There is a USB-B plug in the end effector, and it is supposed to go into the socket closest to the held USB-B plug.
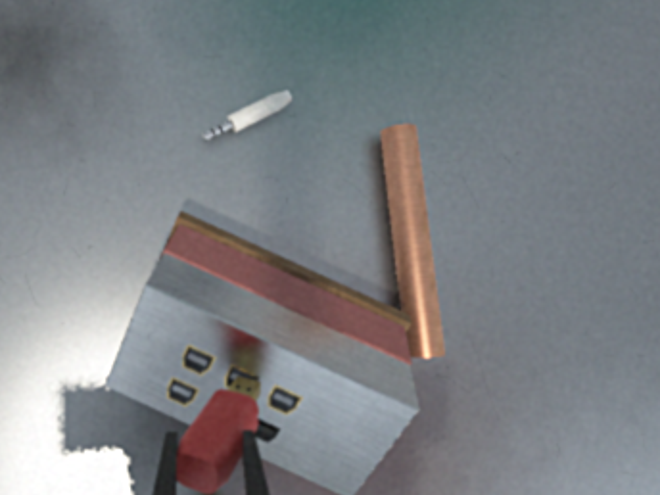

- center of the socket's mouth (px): (239, 380)
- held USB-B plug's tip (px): (248, 388)
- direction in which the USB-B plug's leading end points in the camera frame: [0.38, -0.26, 0.89]
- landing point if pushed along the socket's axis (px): (249, 386)
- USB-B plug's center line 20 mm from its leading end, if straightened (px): (240, 433)
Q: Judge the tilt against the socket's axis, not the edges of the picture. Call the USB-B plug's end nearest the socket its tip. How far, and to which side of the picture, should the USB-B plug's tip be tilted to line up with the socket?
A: 12.8° to the left
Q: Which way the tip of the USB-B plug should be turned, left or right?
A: It should be turned to the left.
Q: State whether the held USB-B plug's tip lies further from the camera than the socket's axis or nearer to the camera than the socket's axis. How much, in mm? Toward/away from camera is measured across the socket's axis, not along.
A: 1 mm further
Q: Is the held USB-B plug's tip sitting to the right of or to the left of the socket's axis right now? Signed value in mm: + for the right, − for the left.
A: 3
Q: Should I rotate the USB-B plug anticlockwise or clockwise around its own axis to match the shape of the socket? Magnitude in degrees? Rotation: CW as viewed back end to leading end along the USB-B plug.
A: 22.2° clockwise
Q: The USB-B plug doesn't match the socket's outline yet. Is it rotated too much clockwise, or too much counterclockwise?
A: It's rotated too much counterclockwise.
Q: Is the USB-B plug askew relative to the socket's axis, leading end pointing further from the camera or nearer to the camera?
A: further
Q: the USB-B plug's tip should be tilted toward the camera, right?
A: yes
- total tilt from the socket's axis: 13.3°
